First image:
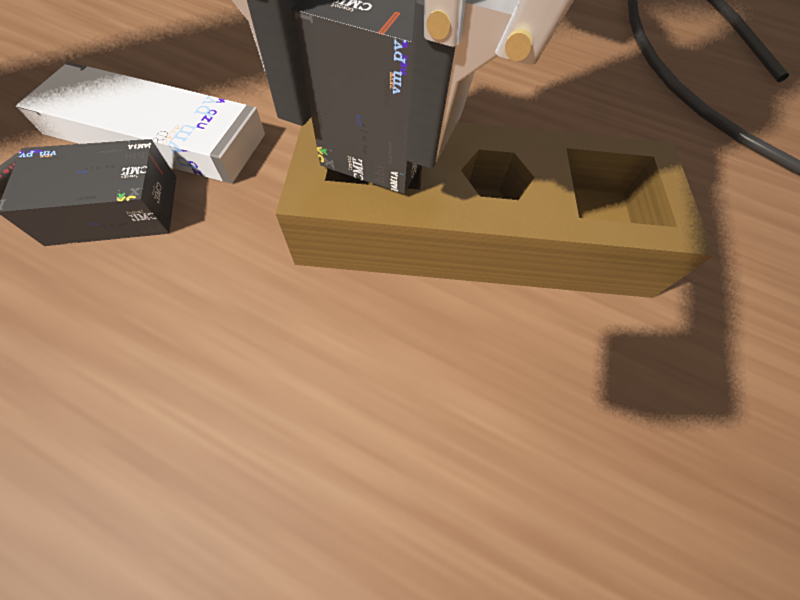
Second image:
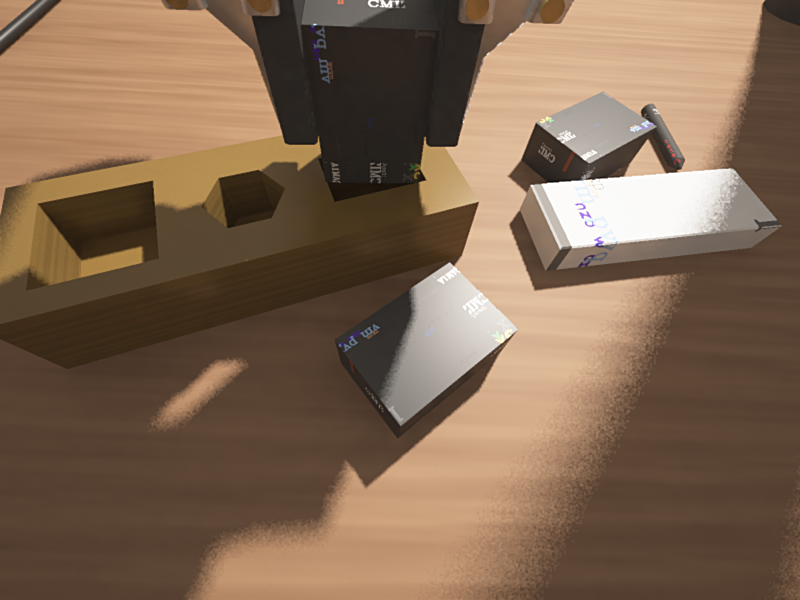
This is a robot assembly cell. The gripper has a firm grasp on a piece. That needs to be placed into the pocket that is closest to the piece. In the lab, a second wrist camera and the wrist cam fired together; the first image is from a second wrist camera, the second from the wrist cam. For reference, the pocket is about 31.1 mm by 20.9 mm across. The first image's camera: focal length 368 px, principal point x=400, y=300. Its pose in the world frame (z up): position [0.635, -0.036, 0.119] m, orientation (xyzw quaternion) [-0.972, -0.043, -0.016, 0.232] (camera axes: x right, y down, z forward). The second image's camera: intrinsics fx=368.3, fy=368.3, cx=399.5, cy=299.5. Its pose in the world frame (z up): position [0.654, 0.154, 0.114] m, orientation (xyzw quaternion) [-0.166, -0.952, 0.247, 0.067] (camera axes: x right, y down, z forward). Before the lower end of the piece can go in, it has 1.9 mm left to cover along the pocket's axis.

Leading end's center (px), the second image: x=372, y=161
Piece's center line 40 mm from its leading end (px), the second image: x=371, y=23
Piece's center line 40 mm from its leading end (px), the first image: x=370, y=23
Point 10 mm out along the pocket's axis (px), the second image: x=371, y=143
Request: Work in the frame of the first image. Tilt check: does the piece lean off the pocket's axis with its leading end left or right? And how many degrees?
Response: 0°
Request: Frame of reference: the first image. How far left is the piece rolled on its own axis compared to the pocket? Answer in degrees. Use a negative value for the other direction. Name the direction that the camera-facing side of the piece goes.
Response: 18
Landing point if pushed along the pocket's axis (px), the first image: x=373, y=164
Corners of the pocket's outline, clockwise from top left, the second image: x=317, y=158, x=404, y=140, x=426, y=180, x=334, y=202
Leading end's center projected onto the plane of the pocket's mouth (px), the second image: x=372, y=166
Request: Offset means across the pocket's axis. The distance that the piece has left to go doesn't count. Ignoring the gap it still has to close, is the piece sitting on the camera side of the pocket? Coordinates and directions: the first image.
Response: Yes
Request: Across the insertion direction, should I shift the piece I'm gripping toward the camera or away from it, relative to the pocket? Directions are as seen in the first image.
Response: I should shift it away from the camera.
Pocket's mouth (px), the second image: x=371, y=169
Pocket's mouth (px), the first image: x=376, y=162
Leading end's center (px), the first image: x=373, y=160
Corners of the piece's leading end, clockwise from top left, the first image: x=346, y=129, x=425, y=154, x=404, y=193, x=320, y=165
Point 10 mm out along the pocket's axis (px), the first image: x=375, y=137
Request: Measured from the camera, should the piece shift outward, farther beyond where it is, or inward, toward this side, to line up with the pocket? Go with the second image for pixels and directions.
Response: Inward
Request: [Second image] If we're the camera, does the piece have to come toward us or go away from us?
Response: toward us
